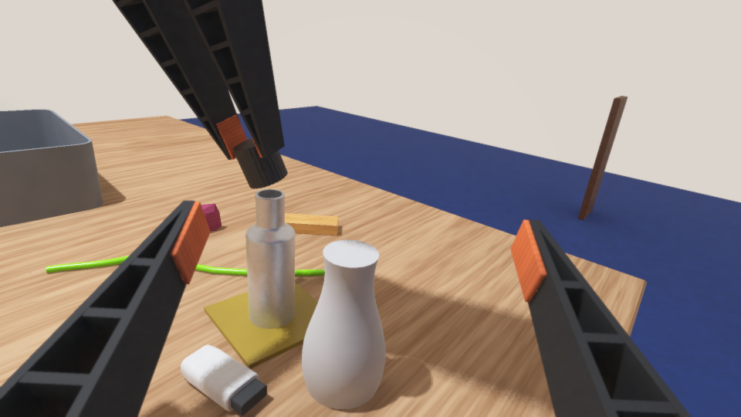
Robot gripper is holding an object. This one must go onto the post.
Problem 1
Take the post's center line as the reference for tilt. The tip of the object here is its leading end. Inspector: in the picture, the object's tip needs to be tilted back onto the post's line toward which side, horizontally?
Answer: Left
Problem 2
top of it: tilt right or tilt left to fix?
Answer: right
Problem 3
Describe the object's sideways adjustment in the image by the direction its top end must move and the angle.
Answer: Right, 21°
